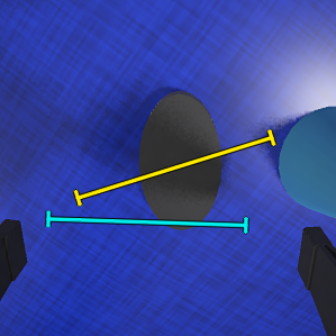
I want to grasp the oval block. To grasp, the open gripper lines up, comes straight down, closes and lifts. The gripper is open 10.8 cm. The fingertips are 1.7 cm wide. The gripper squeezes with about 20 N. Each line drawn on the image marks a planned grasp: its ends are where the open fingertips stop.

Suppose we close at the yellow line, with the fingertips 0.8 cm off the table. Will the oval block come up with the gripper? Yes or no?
Yes
